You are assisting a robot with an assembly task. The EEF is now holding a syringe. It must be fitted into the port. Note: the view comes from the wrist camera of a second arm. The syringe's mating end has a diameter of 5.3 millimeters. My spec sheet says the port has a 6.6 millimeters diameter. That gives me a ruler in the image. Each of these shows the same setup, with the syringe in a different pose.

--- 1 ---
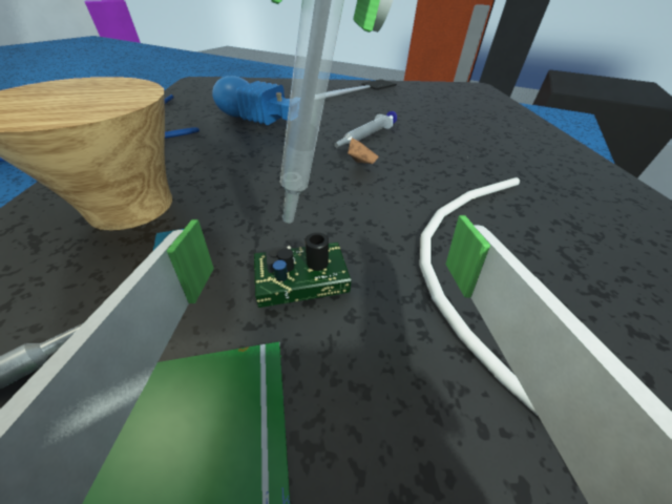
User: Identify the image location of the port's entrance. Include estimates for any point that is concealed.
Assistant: (316,239)

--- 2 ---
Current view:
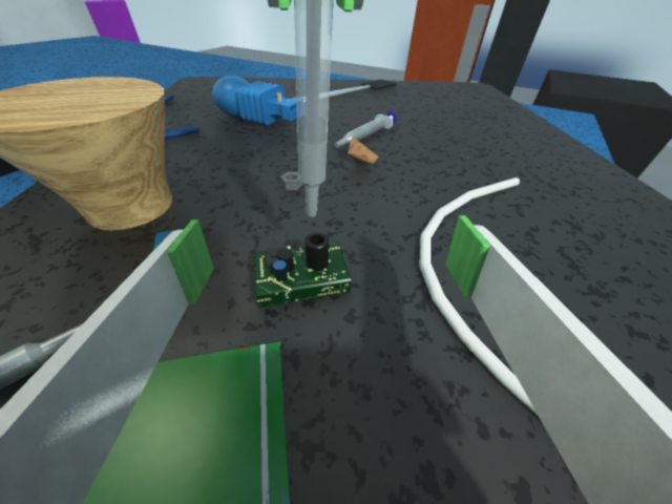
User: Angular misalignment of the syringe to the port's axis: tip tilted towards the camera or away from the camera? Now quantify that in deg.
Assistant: 0°
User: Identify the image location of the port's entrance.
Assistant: (316,239)

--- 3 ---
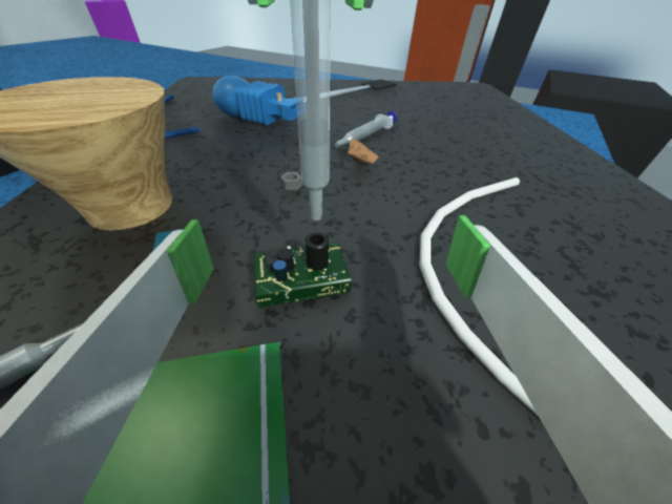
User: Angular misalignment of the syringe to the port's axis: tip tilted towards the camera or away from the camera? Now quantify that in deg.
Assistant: 0°
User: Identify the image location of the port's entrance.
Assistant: (316,239)

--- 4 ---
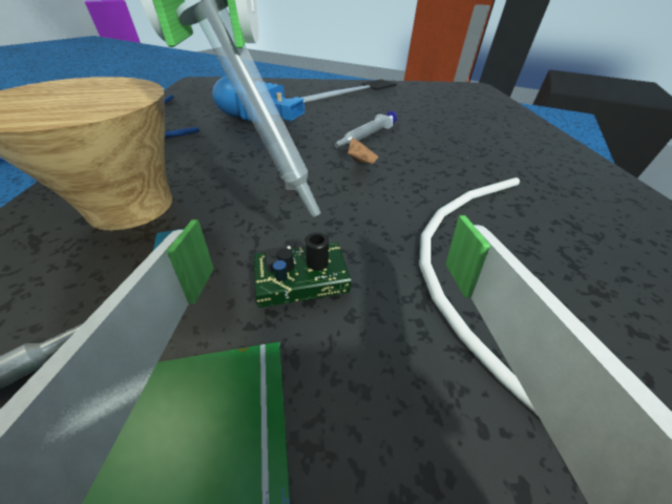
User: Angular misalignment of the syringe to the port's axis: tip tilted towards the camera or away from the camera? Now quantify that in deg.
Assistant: 21° towards
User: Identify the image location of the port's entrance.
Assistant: (316,239)

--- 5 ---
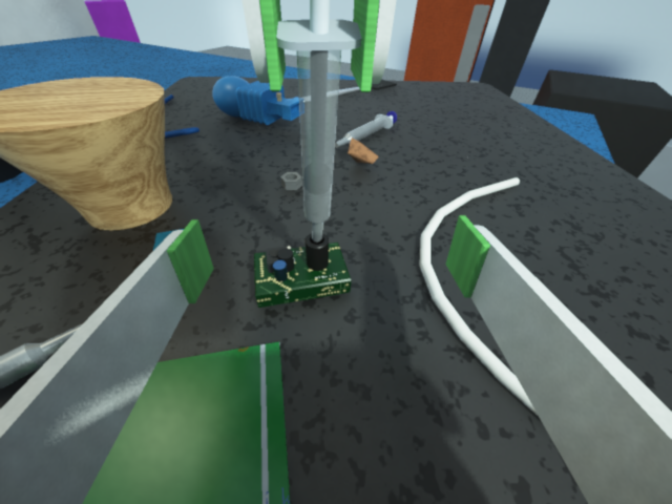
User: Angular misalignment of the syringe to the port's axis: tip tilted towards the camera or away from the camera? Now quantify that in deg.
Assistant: 14° away
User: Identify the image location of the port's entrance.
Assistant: (316,239)
